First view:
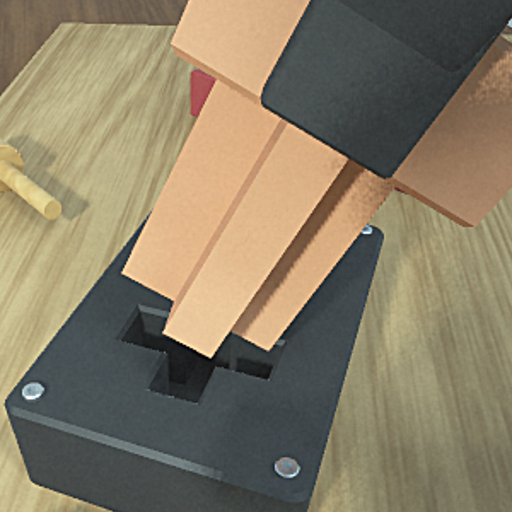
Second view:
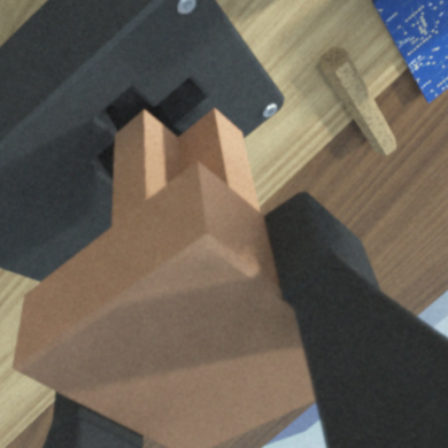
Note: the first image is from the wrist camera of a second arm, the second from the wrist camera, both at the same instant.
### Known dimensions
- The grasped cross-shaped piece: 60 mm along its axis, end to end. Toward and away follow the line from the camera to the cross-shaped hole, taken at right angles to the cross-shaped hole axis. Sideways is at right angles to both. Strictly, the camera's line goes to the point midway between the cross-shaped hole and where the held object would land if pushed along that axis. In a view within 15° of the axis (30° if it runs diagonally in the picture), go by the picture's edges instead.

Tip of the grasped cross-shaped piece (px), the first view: (200, 300)
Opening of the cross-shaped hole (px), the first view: (200, 340)
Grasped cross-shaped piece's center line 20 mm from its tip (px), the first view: (251, 217)
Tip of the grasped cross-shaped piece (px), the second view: (177, 160)
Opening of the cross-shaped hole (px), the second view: (149, 132)
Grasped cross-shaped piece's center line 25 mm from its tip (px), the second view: (183, 231)
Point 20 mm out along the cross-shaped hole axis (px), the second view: (184, 187)
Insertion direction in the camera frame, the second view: [-0.40, -0.73, 0.55]
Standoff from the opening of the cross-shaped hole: 12.9 mm
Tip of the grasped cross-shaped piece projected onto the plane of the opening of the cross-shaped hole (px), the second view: (154, 126)
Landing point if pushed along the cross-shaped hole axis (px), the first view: (199, 347)
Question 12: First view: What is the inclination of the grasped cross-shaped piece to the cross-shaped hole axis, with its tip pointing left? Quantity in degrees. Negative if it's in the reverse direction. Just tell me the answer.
+26.5
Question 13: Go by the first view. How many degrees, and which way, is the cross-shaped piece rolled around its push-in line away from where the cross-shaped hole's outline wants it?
9.2° counterclockwise.
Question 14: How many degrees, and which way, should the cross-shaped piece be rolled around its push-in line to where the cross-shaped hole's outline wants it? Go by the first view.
9.2° clockwise.
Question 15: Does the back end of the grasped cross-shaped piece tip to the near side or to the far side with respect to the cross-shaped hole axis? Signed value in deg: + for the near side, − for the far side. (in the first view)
-5.1
